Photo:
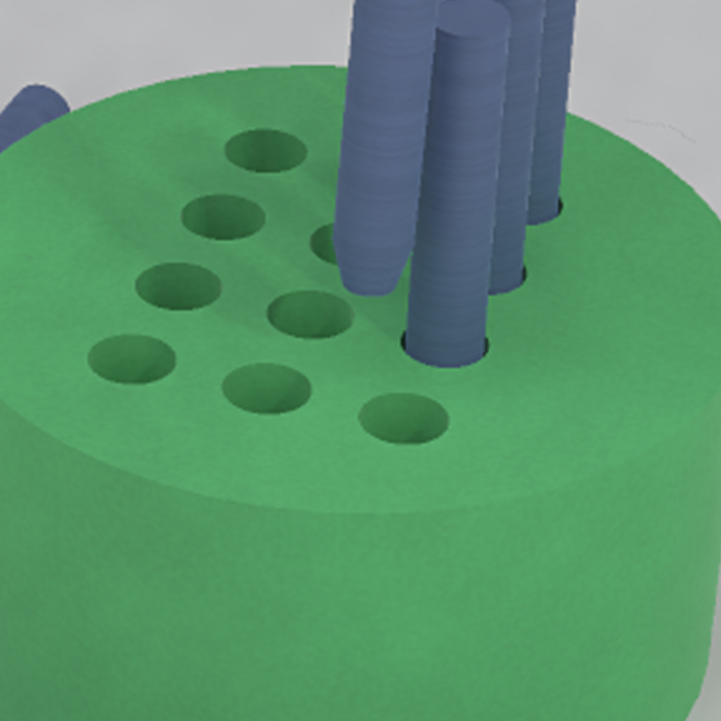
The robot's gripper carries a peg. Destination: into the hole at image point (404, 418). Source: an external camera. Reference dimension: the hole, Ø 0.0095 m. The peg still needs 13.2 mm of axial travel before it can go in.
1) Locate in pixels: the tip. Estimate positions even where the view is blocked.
(368, 282)
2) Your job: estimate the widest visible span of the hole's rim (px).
91 px
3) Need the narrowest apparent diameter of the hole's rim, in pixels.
52 px
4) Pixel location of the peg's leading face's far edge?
(369, 269)
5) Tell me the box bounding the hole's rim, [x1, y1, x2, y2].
[358, 392, 449, 444]
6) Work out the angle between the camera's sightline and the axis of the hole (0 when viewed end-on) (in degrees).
55.2°
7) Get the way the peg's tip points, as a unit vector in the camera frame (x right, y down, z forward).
[-0.06, 0.84, 0.54]
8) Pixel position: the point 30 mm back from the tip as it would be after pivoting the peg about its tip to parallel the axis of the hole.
(384, 30)
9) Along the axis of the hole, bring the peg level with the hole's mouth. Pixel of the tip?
(362, 388)
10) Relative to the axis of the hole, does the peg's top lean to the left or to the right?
Right
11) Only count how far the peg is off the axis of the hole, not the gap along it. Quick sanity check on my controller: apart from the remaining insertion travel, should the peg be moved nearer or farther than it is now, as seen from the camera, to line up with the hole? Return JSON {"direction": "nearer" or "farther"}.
{"direction": "nearer"}
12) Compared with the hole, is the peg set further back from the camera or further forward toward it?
Further back
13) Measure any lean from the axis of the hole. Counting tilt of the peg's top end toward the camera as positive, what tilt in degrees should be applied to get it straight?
2.4°
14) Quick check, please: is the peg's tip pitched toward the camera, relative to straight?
Yes
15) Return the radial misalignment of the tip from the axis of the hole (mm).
6.8 mm
